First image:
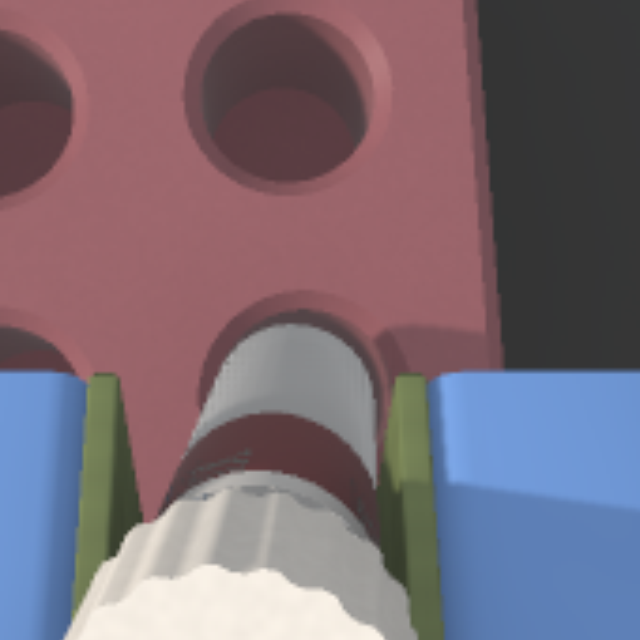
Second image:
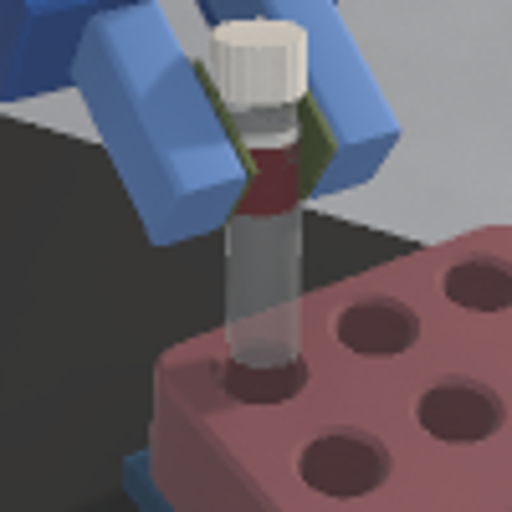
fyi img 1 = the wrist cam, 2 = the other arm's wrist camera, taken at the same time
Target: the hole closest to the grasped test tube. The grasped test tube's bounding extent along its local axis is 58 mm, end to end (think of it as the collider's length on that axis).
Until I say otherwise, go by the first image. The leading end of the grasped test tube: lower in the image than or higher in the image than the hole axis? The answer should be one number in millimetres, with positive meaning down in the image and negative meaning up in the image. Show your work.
Tip at [293, 400], hole at [305, 396]
Gap along the axis ≈ 3.5 mm
Pushed straight in, it lands at [292, 402]
Its miss has a component of 5.5 px down in the image
Scale that way ≈ 12.53 px/mm
Offset = 5.5 / 12.53 = 0.4 mm
So: 0.4
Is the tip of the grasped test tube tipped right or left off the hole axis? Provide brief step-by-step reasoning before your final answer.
Tip at [293, 400]
30 mm back along its center line: [271, 524]
If it were straight, that would be at [306, 374]
The difference has a component of 35.4 px left
At about 17.44 px/mm, that's 35.4 / 17.44 = 2.0 mm
Its back end leans asin(2.0 / 30) = 4° that way, so its tip points right
So: right
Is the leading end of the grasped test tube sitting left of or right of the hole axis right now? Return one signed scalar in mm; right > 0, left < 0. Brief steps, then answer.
Tip at [293, 400], hole at [305, 396]
Gap along the axis ≈ 3.5 mm
Pushed straight in, it lands at [292, 402]
Its miss has a component of 12.8 px left
Scale that way ≈ 12.52 px/mm
Offset = 12.8 / 12.52 = 1.0 mm
So: -1.0
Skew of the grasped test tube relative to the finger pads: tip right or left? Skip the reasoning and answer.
right
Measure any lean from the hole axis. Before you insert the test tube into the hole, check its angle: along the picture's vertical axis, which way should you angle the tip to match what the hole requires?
Down
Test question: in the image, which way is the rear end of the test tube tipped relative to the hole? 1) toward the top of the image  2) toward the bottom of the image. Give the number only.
2
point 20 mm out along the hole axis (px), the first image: [315, 381]
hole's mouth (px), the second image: [259, 371]
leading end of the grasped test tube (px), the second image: [265, 353]
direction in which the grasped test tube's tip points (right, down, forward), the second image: [-0.02, 0.90, 0.44]
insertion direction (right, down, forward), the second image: [-0.13, 0.74, 0.66]
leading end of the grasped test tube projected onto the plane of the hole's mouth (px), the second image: [263, 367]
